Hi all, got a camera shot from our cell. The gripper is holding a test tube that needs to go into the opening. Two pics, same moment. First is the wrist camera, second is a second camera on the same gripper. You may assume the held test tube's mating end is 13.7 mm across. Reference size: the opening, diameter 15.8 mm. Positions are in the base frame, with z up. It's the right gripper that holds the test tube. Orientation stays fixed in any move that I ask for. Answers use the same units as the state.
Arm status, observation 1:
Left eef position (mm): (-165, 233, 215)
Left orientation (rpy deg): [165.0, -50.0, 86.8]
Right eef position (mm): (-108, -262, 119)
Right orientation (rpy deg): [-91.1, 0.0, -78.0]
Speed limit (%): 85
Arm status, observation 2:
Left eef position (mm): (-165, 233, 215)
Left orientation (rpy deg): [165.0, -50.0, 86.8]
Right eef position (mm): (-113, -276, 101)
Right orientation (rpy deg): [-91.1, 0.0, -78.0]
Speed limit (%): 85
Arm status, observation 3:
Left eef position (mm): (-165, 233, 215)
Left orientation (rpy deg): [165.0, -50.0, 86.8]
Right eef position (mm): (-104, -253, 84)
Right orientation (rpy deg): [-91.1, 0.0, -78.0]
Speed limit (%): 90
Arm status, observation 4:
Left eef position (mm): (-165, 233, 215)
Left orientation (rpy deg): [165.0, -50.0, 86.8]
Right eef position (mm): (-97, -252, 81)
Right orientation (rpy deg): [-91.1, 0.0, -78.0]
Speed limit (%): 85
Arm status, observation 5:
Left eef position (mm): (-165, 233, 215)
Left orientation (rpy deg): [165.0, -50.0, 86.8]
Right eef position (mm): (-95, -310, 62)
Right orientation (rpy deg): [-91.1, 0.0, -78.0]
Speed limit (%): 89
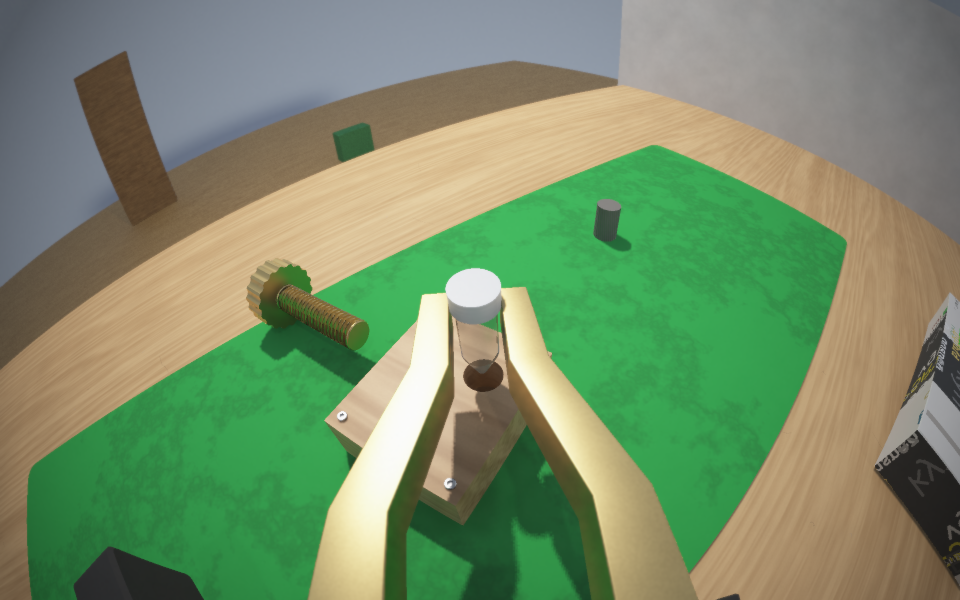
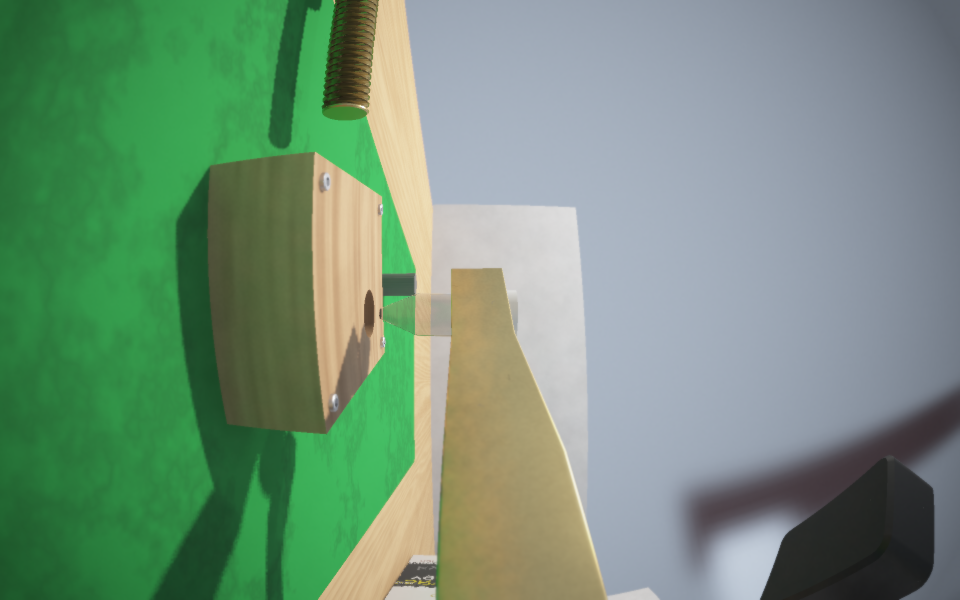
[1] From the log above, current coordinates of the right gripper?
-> (-95, -310, 62)
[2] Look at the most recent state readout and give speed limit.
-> 89%
